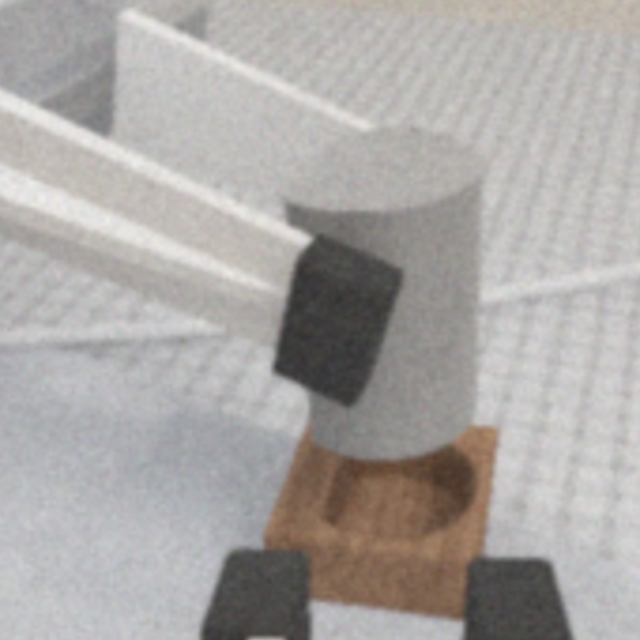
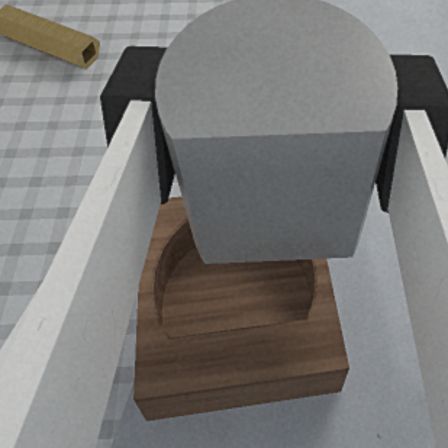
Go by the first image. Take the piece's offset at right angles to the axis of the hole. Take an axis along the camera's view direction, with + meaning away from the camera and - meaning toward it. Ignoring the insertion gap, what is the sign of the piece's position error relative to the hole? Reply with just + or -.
-
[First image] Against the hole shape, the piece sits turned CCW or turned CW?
CW
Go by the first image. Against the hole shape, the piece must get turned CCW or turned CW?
CCW
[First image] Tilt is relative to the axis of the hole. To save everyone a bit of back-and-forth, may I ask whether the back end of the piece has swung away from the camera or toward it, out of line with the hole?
Away
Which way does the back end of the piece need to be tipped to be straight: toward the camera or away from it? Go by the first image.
The back end needs to be tipped toward the camera.
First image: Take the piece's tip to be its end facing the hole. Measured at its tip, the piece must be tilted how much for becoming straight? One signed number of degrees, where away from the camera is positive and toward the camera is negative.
+2°
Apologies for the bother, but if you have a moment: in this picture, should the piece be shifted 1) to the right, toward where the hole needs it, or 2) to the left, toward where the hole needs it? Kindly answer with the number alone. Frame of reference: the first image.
1
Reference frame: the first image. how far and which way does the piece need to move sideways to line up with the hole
1.1 mm right
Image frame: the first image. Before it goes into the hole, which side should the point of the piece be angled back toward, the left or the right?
It should be angled back toward the left.
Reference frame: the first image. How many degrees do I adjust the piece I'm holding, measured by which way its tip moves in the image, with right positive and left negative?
-4°
